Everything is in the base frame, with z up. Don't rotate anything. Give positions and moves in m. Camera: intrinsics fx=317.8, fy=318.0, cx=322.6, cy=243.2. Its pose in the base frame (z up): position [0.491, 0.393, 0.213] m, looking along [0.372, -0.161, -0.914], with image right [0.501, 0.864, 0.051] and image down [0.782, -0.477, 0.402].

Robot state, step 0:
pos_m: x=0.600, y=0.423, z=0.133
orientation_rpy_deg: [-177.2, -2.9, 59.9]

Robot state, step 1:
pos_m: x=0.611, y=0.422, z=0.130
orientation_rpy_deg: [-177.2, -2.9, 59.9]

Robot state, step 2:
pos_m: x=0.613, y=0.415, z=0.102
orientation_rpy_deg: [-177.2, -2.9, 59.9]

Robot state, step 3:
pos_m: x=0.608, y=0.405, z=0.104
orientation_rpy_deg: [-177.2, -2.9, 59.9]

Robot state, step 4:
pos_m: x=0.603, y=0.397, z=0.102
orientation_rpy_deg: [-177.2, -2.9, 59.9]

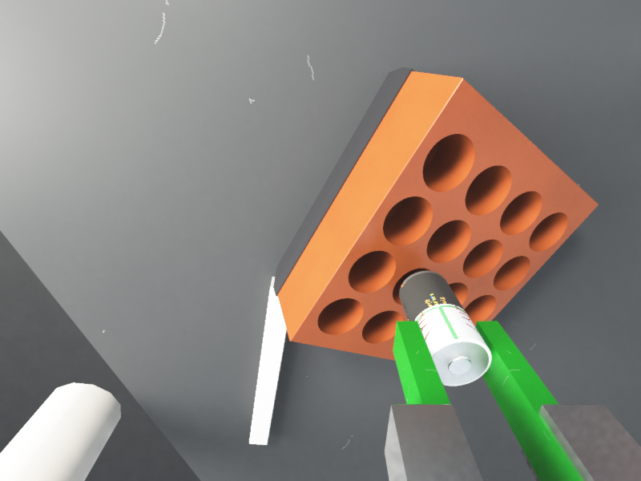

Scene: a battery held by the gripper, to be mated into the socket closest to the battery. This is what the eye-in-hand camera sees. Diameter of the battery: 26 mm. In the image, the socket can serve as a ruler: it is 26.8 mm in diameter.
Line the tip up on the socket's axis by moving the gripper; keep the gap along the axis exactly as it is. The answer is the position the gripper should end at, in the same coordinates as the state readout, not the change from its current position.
x=0.607, y=0.395, z=0.101
